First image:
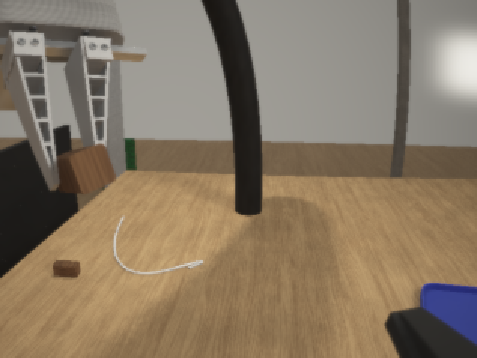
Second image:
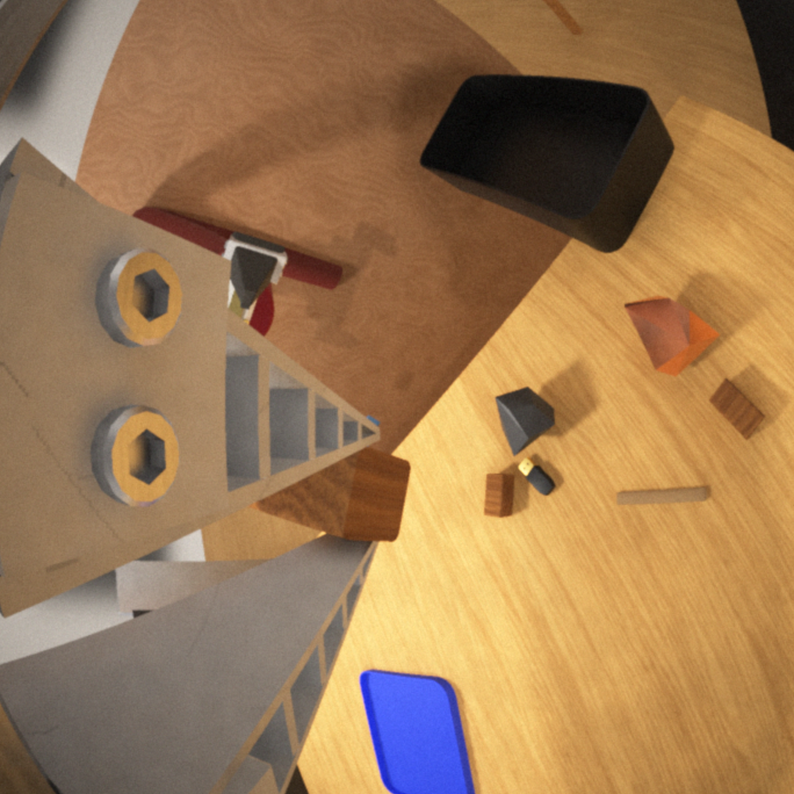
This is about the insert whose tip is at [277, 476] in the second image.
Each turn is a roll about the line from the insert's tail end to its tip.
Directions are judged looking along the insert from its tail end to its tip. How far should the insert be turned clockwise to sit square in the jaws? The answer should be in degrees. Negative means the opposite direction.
-18
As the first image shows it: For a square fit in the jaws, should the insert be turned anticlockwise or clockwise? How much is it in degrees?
Clockwise, 18°
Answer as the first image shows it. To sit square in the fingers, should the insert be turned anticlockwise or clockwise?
Clockwise
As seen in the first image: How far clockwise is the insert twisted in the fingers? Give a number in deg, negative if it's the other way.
-18
